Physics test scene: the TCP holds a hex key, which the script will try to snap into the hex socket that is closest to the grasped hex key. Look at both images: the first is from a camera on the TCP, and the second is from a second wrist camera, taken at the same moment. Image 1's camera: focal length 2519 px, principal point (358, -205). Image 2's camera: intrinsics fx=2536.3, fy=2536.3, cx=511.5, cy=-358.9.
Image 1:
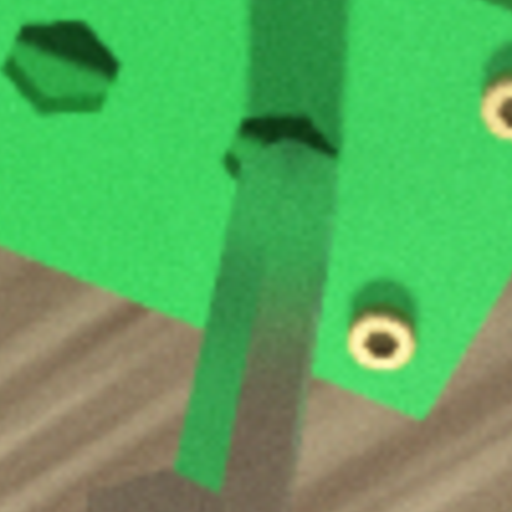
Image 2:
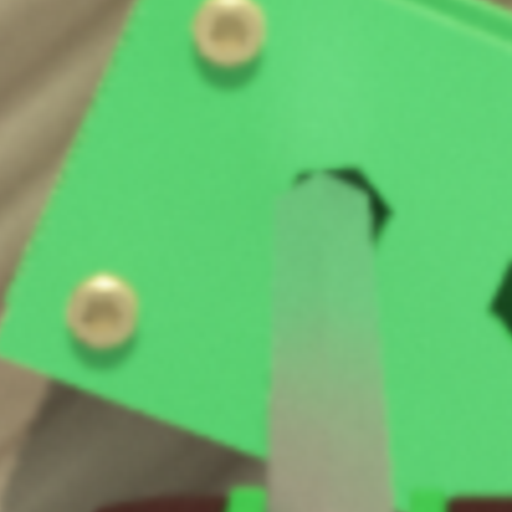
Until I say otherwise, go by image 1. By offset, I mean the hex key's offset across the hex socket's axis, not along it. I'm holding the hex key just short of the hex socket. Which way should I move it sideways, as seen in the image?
Left.
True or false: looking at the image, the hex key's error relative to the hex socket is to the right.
True
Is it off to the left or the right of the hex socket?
right
